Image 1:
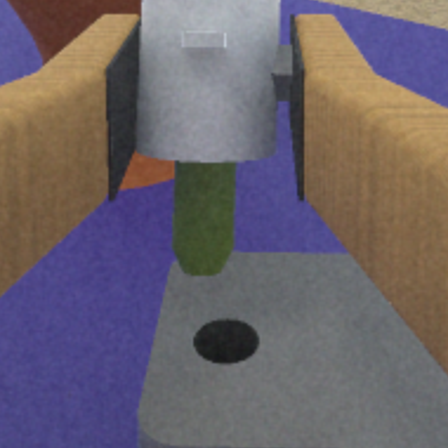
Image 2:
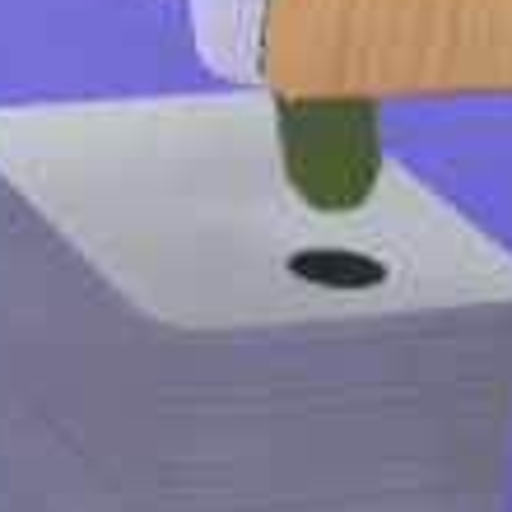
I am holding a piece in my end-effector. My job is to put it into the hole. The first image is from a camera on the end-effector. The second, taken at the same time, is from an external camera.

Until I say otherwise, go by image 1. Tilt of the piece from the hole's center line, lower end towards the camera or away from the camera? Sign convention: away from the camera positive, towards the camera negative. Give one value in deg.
-15.5

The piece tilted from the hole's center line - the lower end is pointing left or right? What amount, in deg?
1.5° left

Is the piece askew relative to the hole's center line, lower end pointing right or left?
left

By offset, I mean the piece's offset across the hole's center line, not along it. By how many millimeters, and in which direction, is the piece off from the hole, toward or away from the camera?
2.9 mm away from the camera

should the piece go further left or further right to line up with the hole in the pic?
further right

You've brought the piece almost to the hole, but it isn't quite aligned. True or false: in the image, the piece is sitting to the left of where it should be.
True
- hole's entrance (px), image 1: (226, 340)
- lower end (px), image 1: (201, 269)
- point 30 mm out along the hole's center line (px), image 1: (228, 123)
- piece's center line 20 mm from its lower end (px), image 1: (207, 117)
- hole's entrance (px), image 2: (336, 268)
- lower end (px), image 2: (338, 197)
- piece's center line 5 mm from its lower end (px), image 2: (331, 145)
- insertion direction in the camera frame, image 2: [-0.10, 0.88, 0.46]
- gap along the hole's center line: 8.3 mm
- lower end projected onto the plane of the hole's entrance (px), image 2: (327, 286)
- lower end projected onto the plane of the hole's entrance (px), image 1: (201, 326)
